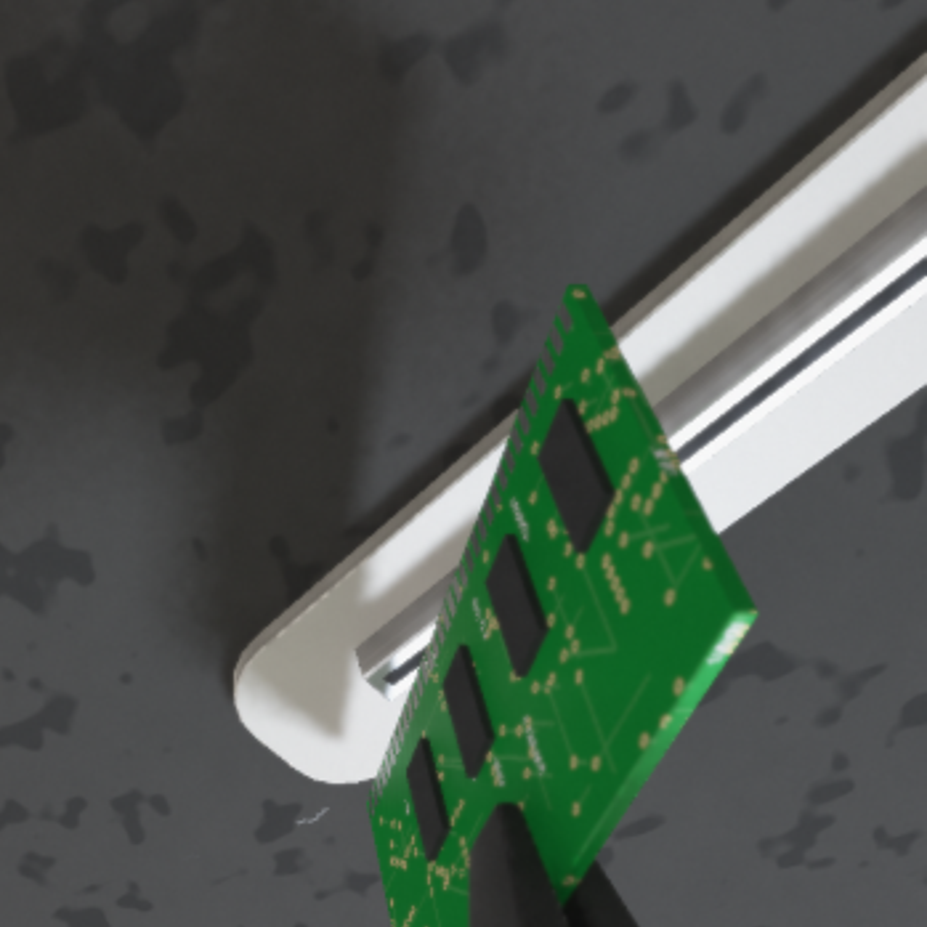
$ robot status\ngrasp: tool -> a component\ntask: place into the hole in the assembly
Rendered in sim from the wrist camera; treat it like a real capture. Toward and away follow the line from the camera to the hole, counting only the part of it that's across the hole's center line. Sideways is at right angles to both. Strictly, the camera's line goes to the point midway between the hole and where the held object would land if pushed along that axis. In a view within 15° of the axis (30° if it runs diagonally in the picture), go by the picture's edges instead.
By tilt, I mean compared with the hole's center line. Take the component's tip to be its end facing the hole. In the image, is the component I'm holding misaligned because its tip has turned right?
Yes

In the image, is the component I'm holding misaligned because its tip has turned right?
Yes

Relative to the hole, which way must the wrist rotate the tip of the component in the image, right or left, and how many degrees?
Left, 5 degrees

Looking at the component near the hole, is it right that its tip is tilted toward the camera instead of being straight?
Yes

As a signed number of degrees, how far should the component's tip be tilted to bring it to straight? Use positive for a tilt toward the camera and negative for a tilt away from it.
-9°

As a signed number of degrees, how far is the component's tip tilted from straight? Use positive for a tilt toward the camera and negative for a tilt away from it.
+9°

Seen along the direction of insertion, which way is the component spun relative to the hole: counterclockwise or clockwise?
It's spun counterclockwise.

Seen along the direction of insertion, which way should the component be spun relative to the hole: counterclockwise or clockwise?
It should be spun clockwise.

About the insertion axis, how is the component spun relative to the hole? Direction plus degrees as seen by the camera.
CCW 38°

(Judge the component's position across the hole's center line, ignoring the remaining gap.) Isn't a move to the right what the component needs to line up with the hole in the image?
Yes
